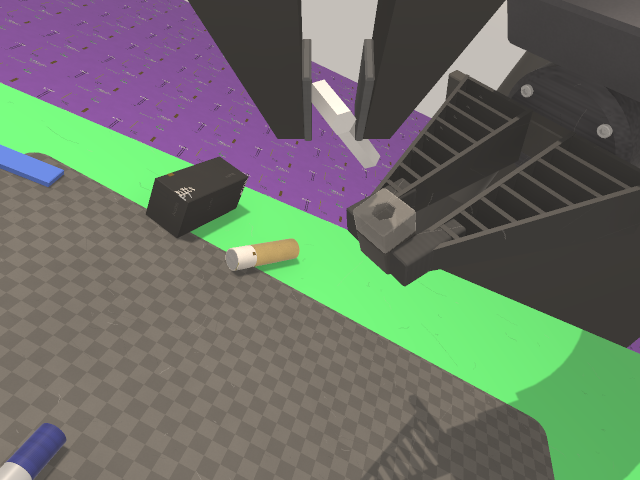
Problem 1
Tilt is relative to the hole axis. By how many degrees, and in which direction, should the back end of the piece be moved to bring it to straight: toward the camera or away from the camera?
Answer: 11°, away from the camera
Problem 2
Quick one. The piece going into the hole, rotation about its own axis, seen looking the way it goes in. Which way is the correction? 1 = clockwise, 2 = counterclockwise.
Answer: 2
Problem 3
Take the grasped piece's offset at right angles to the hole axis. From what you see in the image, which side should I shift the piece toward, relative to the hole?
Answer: The right
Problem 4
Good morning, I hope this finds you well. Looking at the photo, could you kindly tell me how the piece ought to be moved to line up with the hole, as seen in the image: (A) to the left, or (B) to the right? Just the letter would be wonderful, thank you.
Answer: B
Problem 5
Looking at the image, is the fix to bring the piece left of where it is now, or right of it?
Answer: The fix is to bring it right.
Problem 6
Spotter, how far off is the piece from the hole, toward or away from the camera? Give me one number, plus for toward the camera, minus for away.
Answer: -12.2 mm
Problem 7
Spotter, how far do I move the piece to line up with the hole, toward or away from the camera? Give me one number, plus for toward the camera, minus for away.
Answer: +12.2 mm
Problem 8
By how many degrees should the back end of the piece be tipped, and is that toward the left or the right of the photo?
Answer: 18°, toward the right.
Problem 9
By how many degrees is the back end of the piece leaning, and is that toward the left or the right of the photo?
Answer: 18°, toward the left.
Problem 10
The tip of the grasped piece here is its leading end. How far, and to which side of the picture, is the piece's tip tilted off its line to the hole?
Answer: 18° to the right
